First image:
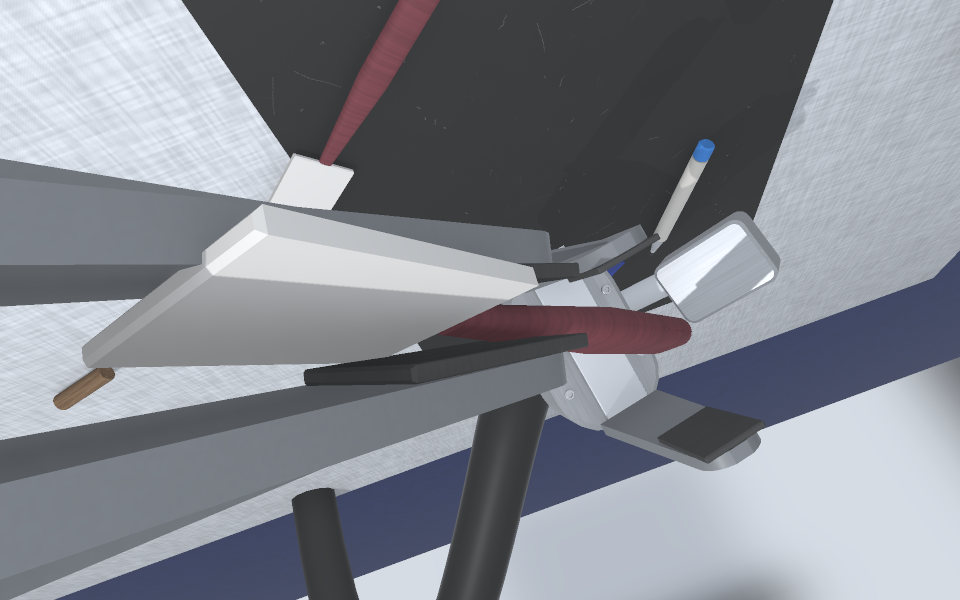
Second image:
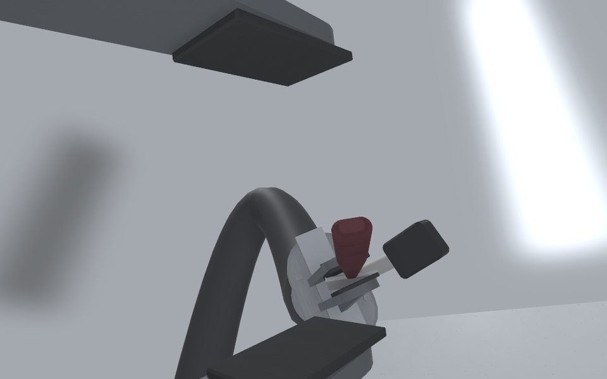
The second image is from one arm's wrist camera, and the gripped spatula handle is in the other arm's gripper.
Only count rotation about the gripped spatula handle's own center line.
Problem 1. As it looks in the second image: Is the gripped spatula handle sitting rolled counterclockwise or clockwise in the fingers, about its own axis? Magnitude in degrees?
16° clockwise
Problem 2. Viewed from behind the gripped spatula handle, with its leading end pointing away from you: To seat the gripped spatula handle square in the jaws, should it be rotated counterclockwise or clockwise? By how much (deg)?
16° clockwise
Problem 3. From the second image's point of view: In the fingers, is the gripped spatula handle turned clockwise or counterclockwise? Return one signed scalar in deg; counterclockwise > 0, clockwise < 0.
-16
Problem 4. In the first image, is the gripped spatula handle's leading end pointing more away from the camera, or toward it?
away
